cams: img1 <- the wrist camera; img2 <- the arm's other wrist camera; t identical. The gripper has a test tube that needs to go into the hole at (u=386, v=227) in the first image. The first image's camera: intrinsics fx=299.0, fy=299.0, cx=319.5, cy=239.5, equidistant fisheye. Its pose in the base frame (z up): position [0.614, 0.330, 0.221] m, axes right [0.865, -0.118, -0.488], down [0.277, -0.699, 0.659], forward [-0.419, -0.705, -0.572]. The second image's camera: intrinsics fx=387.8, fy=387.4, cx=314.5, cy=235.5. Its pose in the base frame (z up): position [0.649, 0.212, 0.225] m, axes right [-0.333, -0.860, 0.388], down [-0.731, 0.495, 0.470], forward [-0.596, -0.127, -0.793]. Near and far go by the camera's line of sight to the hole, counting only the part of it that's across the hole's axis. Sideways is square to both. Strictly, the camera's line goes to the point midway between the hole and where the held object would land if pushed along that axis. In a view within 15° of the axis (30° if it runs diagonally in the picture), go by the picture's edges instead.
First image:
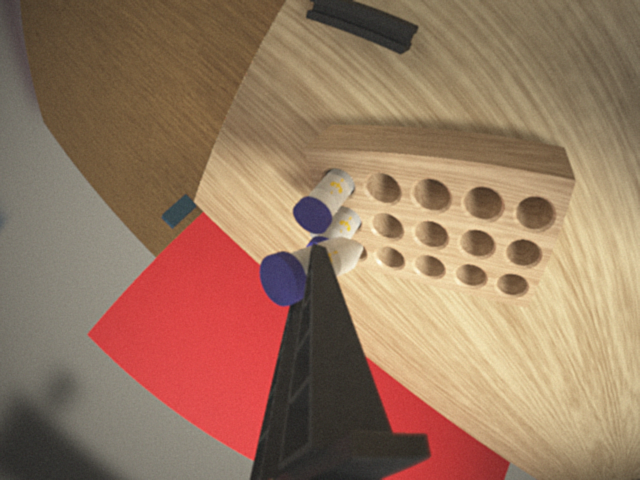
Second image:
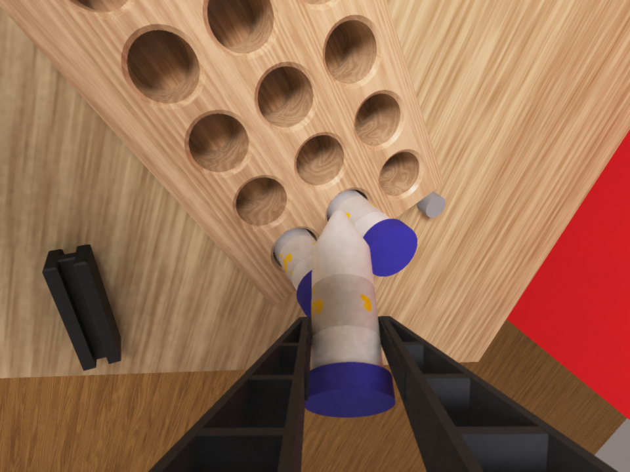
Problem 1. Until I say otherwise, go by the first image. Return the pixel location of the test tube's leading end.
(359, 246)

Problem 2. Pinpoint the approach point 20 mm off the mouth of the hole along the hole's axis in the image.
(377, 244)

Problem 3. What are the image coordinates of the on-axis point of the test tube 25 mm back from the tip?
(338, 255)

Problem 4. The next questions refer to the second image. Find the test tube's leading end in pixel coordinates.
(338, 215)

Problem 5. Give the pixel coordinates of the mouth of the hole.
(322, 162)

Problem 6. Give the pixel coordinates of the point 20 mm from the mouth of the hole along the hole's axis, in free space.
(339, 176)

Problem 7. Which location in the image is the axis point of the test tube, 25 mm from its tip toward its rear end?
(341, 261)

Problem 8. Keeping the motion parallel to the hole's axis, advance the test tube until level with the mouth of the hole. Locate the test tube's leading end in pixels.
(306, 183)

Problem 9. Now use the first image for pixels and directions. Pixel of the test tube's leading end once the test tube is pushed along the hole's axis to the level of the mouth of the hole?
(379, 214)

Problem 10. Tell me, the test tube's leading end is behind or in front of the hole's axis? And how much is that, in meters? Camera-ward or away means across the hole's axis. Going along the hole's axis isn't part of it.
0.009 m in front

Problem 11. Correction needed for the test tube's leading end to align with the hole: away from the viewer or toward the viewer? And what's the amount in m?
0.009 m away

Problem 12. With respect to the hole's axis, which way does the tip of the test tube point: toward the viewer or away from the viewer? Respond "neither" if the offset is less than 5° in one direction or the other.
Away

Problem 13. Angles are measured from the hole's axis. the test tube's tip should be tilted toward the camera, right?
yes

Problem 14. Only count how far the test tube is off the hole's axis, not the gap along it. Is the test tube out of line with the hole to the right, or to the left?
left

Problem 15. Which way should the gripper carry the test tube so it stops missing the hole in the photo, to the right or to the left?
It should carry it to the right.

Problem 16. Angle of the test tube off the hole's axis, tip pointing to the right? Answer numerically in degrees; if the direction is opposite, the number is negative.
19

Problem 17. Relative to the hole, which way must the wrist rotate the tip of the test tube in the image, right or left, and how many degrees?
Left, 19 degrees

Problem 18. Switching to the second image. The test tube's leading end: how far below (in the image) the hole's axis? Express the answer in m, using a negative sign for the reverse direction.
0.013

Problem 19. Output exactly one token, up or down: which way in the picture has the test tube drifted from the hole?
down
